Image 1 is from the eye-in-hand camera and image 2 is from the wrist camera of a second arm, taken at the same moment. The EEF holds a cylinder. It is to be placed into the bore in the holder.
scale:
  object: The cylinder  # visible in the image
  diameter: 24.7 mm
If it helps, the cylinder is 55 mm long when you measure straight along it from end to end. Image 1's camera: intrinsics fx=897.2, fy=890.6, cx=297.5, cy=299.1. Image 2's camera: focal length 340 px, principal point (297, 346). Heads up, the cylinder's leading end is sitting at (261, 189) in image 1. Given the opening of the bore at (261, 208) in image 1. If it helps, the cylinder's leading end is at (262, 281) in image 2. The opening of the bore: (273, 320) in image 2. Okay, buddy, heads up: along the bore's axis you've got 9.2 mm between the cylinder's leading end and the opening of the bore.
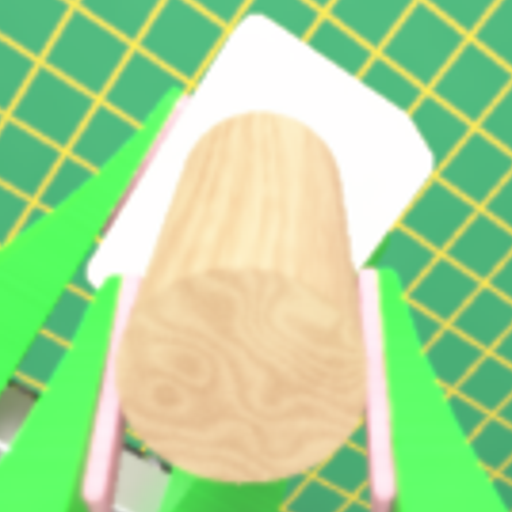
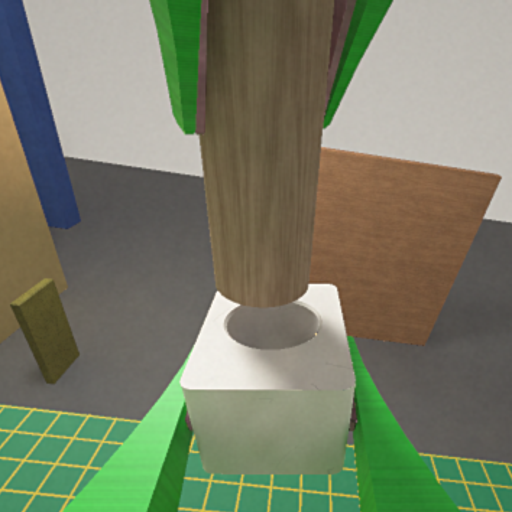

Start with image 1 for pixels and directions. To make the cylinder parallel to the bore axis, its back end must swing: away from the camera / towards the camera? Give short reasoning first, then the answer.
If it were straight, the cylinder would be seen about 15° from end-on
It's seen about 20° from end-on
Its back end leans 20 - 15 = 5° away from the camera, so its leading end points towards the camera
So: Towards
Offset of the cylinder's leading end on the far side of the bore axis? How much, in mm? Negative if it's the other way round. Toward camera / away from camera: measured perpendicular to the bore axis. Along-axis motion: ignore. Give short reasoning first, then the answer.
Image 1: leading end at (261, 189), bore at (261, 208)
Image 2: leading end at (262, 281), bore at (273, 320)
Let g be the gap along the axis, d the offset away from image 1's camera, and s the offset to the right in image 1
s ≈ -0.5 mm
In image 1 it looks -2.7 mm out along the axis: 0.28 g + 0.96 d + 0.01 s = -2.7
In image 2 it looks 10.5 mm out along the axis: 0.85 g - 0.5 d + 0.18 s = 10.5
Solving: g = 9.2 mm, d = -5.5 mm
So: -5.5
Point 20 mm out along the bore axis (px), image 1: (256, 246)
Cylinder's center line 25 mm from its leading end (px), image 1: (254, 257)
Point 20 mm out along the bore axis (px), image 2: (269, 249)
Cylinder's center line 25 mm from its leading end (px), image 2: (261, 181)
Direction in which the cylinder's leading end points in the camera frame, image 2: [-0.06, 0.76, 0.65]
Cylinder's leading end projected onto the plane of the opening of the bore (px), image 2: (264, 311)
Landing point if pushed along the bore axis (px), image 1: (263, 175)
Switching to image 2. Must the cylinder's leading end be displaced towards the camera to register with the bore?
Yes
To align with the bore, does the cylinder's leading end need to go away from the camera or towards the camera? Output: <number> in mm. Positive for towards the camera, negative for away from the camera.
5.1
